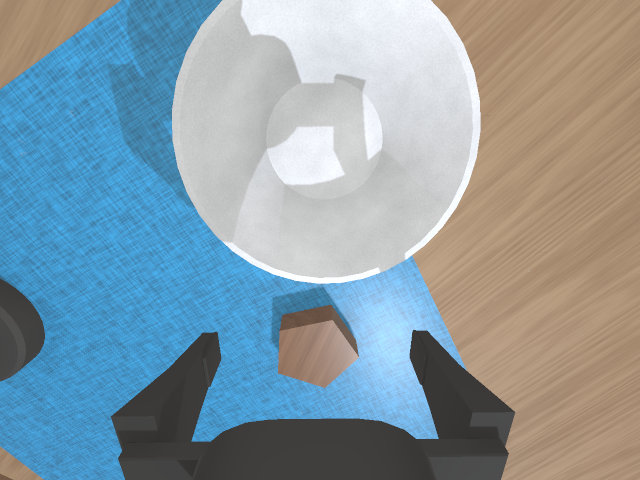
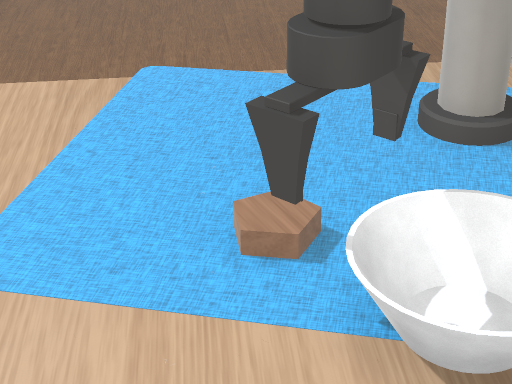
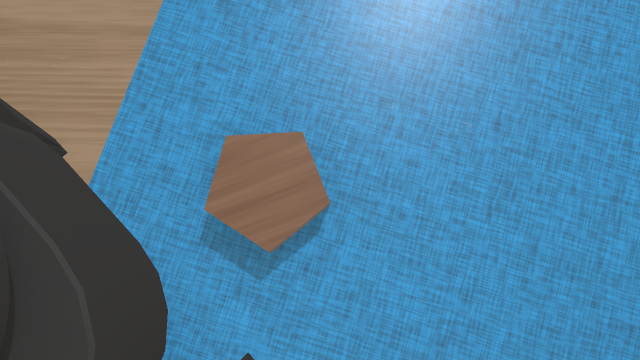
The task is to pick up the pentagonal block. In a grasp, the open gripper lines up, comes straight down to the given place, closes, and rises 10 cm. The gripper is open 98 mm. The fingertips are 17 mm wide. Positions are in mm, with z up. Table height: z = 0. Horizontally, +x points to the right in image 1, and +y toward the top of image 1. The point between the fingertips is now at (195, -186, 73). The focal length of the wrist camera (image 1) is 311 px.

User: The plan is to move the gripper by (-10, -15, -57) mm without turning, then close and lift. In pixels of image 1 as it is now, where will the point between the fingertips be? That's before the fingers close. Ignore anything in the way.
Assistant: (302, 307)

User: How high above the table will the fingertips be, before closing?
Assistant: 15 mm

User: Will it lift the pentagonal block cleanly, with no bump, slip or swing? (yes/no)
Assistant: no
